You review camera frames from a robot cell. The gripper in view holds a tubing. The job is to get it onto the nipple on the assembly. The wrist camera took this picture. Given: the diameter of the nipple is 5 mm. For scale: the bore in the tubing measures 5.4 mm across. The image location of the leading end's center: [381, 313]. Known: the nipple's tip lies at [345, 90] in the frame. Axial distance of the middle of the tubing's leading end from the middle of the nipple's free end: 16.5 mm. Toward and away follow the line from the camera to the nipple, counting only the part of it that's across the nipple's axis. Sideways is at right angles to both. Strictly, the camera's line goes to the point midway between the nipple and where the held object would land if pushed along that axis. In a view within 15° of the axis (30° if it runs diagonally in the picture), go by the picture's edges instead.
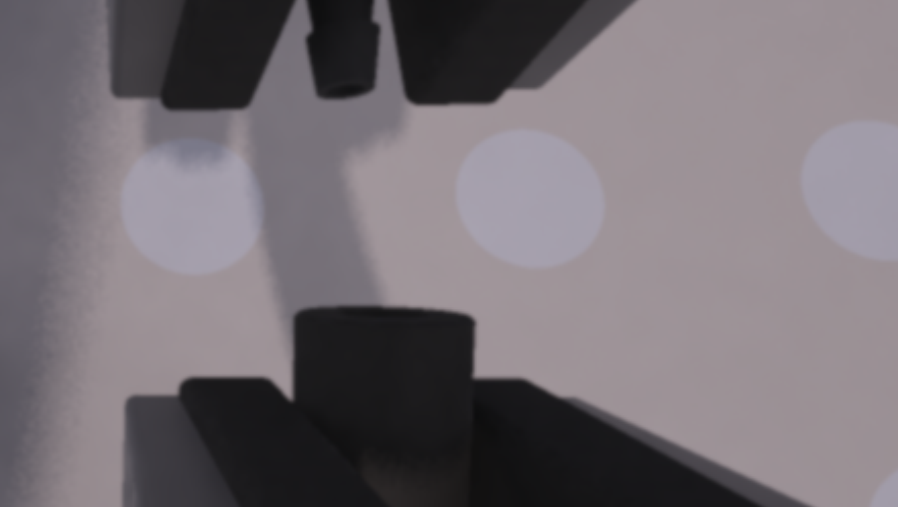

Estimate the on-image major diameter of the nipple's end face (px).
60 px
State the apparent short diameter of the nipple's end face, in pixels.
18 px
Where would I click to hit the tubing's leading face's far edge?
[381, 305]
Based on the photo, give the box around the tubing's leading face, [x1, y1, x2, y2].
[294, 305, 476, 322]
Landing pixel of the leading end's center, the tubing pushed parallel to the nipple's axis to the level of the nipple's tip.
[367, 68]
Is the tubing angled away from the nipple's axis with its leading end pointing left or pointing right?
Right
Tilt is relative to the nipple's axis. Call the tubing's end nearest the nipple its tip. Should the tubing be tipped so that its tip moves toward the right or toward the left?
Its tip should move toward the left.
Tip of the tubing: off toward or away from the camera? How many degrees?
Toward, 12°
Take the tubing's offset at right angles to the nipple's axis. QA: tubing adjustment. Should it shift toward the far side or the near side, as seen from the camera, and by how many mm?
Far side, 3.9 mm
